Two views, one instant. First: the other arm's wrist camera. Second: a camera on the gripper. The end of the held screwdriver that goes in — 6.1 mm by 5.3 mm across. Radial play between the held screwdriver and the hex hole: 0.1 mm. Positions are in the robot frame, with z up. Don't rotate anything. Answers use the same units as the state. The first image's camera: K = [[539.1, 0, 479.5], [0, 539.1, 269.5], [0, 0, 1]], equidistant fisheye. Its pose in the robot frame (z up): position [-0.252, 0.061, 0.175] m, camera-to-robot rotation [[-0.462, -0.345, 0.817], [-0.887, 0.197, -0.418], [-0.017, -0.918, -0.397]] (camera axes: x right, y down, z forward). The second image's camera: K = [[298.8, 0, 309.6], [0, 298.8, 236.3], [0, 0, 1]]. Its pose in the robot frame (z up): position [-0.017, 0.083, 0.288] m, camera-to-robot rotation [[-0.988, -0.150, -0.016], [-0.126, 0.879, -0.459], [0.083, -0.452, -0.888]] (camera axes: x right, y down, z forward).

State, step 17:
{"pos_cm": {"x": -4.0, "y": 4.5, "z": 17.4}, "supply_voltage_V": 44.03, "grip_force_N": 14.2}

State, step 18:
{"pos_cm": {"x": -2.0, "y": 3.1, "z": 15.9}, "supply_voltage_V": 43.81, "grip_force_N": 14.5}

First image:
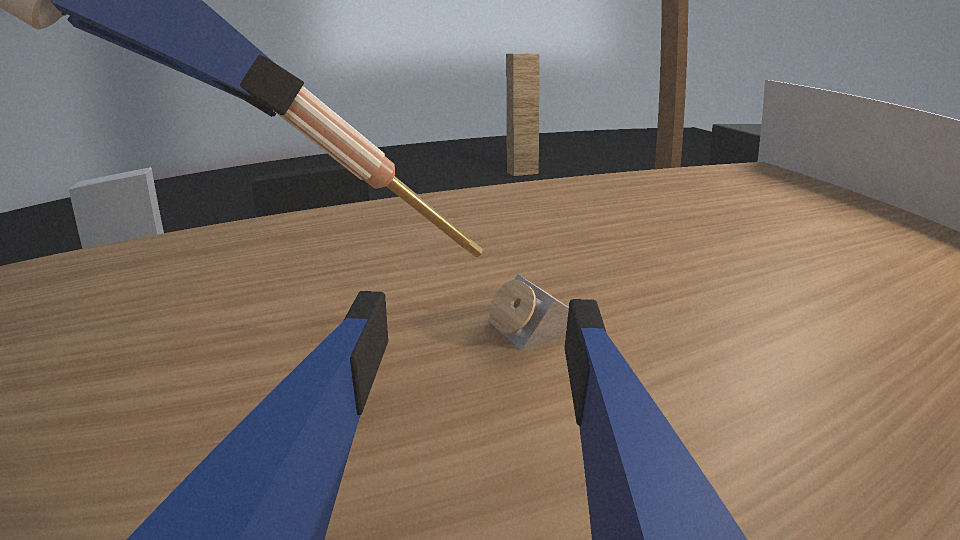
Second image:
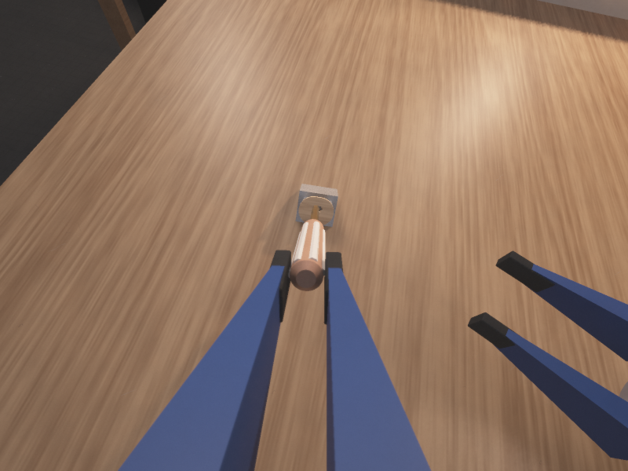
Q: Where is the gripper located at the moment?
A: {"x": -2.0, "y": 3.1, "z": 15.9}
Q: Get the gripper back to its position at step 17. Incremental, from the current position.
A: {"x": -2.0, "y": 1.4, "z": 1.5}
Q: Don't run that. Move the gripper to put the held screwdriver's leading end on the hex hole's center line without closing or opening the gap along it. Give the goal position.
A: {"x": -2.4, "y": 3.9, "z": 14.9}
